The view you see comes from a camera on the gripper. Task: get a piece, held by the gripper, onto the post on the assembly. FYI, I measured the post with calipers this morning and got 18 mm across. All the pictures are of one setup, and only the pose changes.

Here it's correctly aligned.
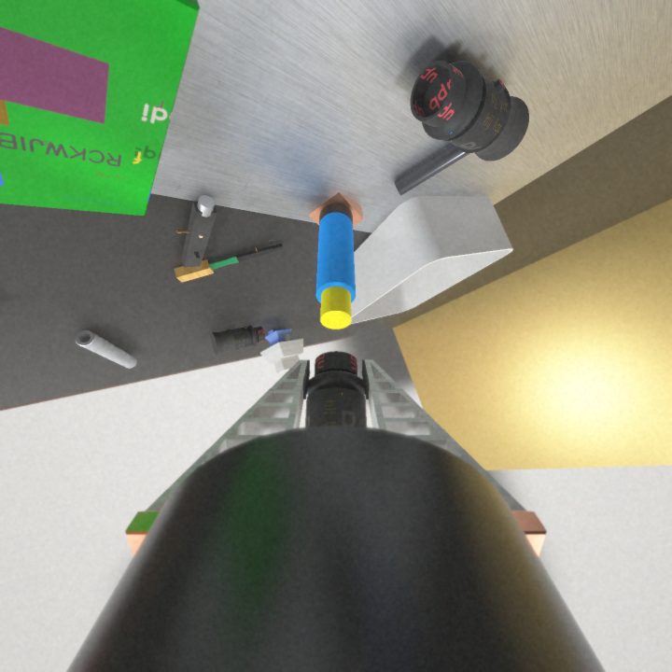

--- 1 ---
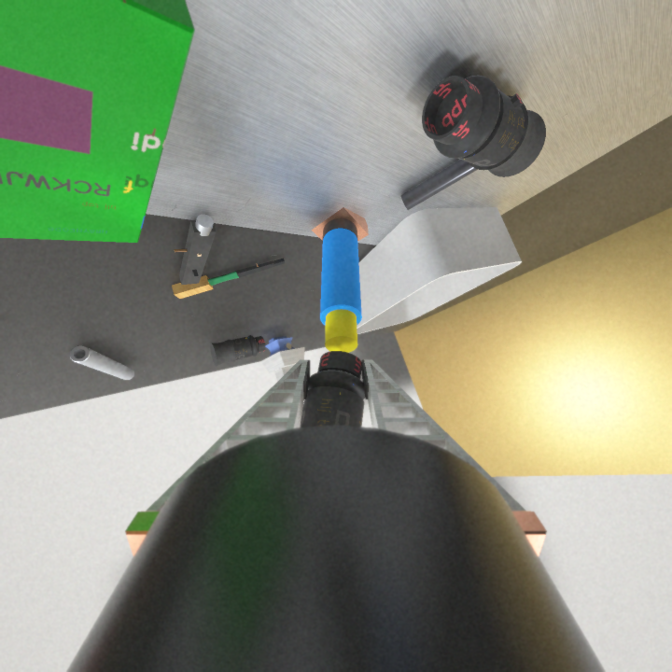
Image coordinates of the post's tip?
(341, 345)

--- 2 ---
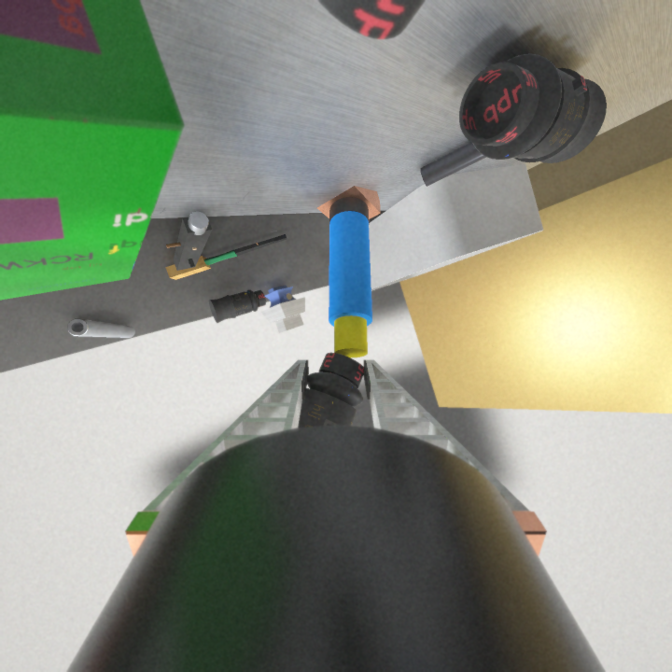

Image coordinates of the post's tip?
(350, 353)

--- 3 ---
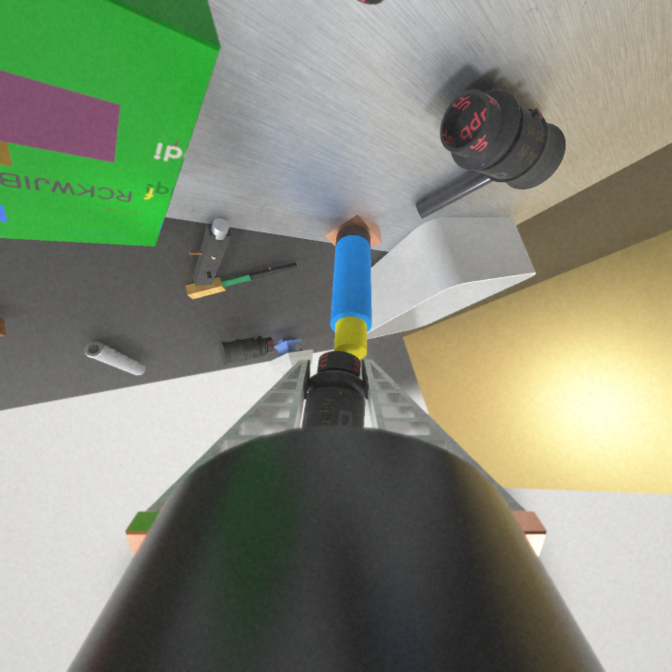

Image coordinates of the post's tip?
(350, 352)

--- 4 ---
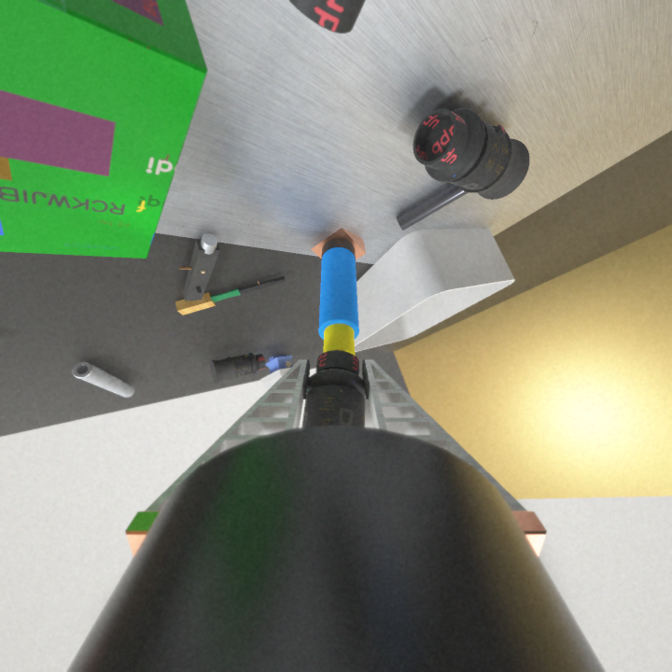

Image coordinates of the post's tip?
(339, 358)

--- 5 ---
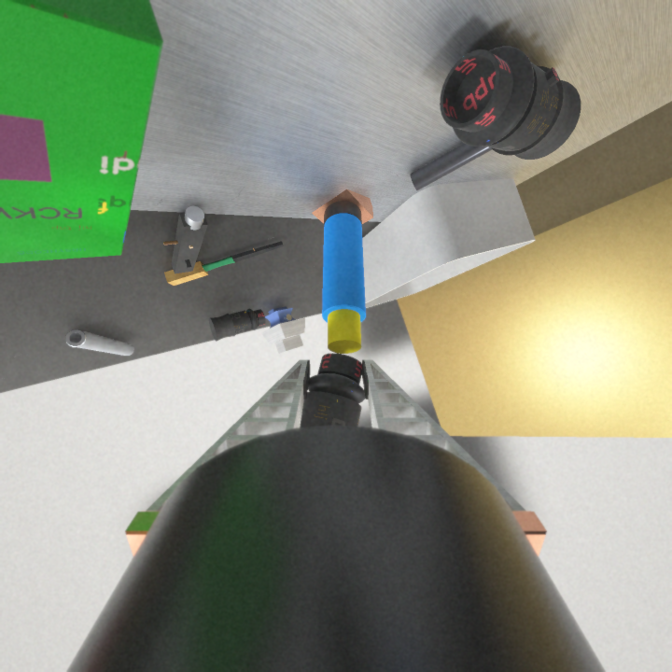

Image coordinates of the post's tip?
(344, 347)

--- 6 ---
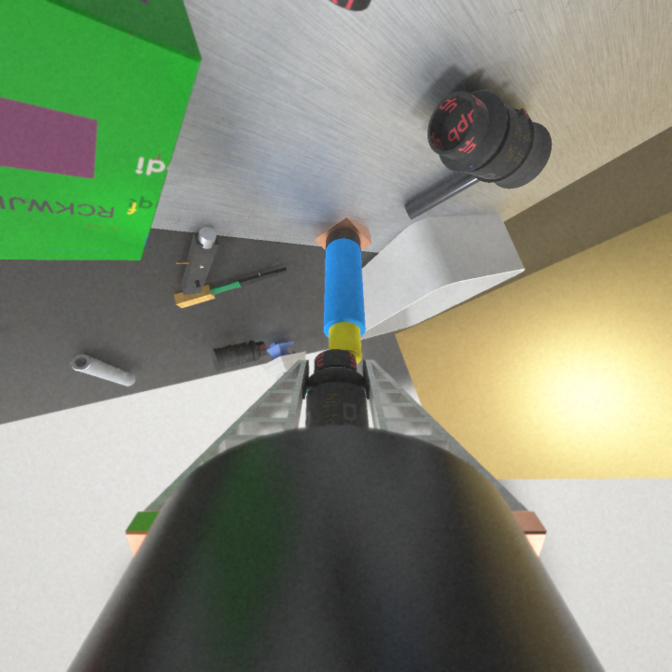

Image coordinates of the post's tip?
(345, 358)

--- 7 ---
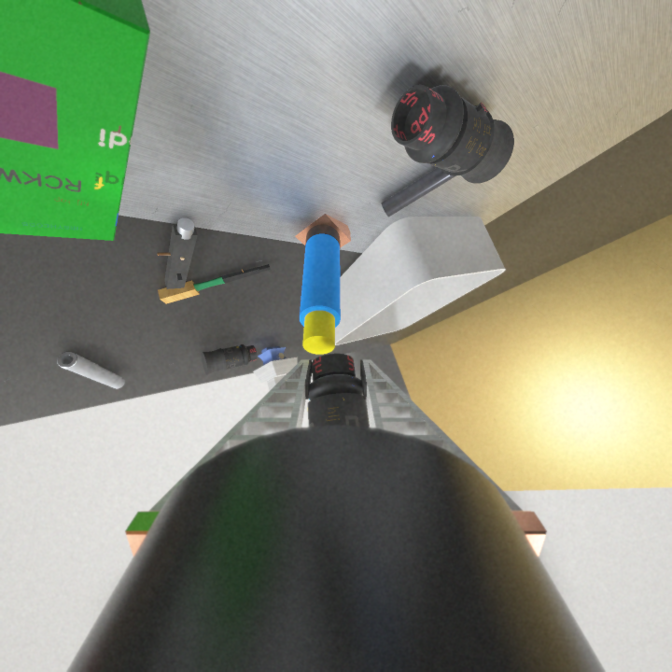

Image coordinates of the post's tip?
(318, 345)
